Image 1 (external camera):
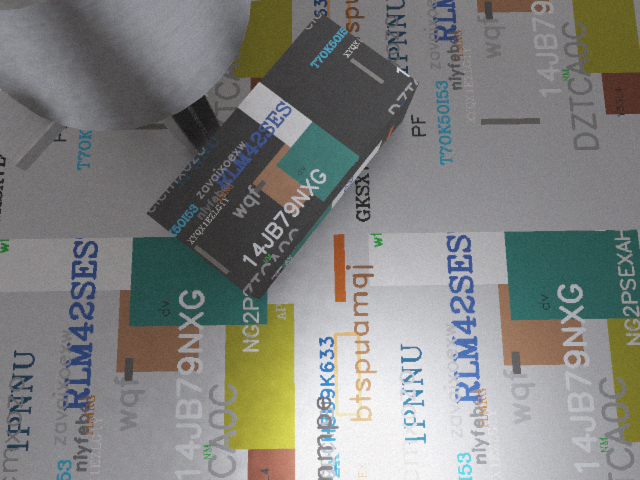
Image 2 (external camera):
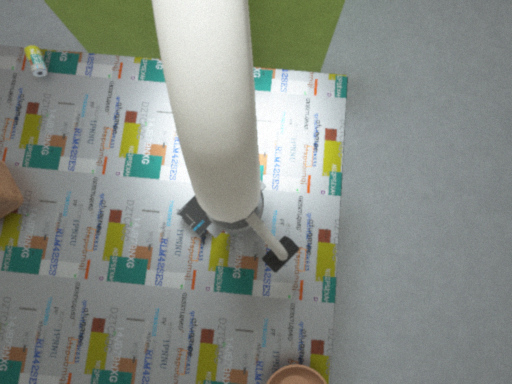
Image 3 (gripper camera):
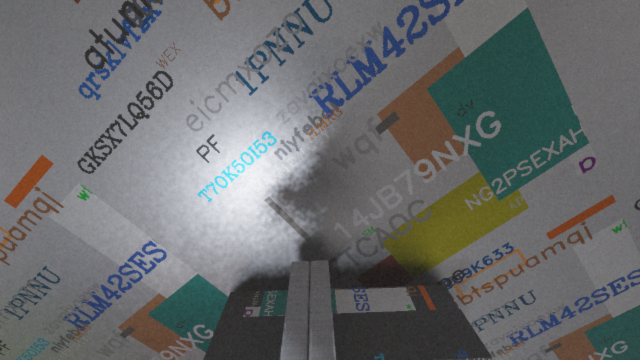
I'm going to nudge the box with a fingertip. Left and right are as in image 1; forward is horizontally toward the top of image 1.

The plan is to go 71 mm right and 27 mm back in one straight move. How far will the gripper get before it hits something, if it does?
About 10 mm
